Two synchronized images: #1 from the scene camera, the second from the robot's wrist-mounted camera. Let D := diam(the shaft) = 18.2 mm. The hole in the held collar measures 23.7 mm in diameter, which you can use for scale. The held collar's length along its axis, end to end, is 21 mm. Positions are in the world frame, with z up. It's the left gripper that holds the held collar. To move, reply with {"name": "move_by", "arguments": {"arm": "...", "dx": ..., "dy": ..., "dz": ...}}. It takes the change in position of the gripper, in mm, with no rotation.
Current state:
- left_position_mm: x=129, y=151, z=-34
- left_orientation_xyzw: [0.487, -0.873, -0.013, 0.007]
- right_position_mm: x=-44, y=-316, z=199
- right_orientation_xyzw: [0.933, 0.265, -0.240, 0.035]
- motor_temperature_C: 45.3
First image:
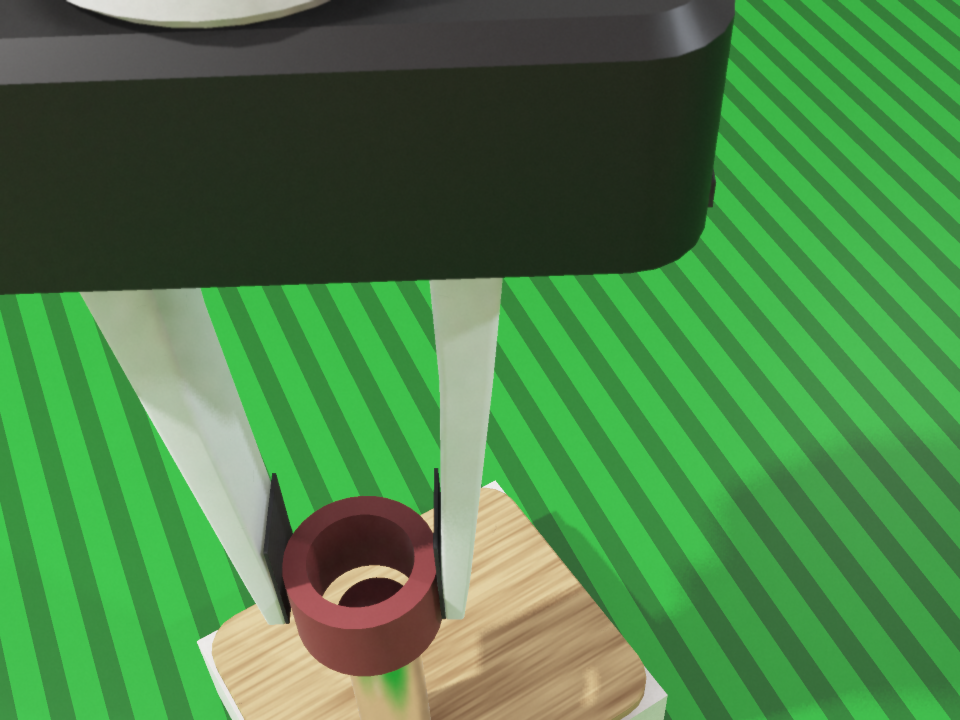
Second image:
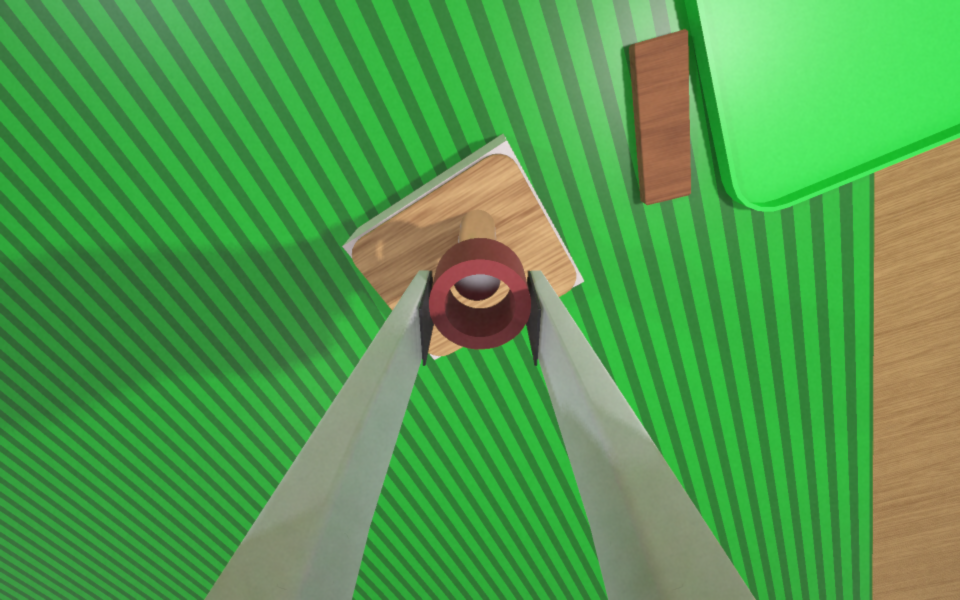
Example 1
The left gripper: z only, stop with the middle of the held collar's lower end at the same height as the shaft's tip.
{"name": "move_by", "arguments": {"arm": "left", "dx": 0, "dy": 0, "dz": -1}}
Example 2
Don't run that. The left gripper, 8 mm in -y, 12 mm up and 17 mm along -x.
{"name": "move_by", "arguments": {"arm": "left", "dx": -17, "dy": -8, "dz": 12}}
